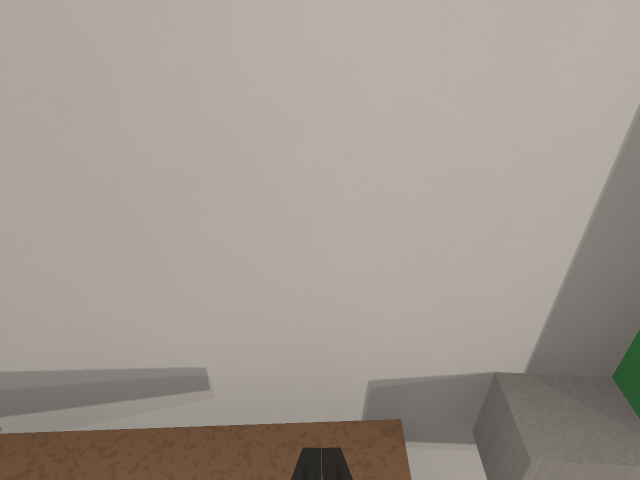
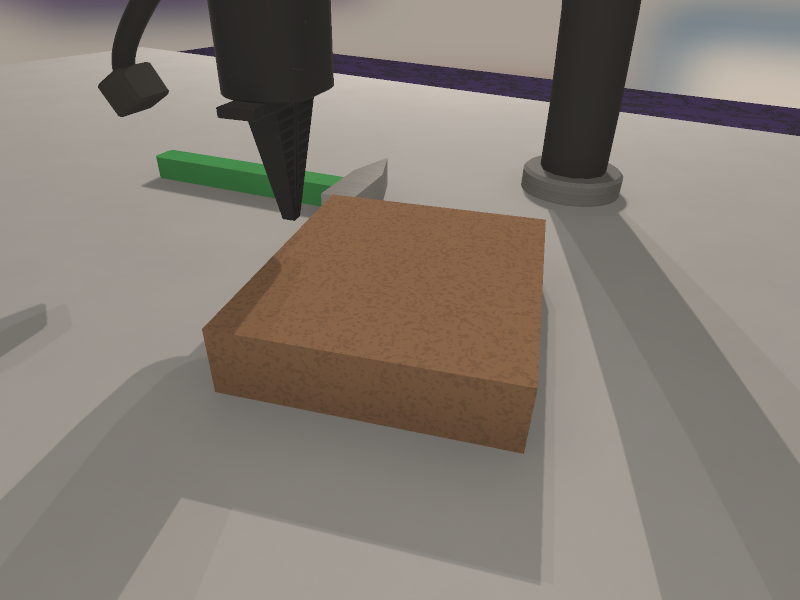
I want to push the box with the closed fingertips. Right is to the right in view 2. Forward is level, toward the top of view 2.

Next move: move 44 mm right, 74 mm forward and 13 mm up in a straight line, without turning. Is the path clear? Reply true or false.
true
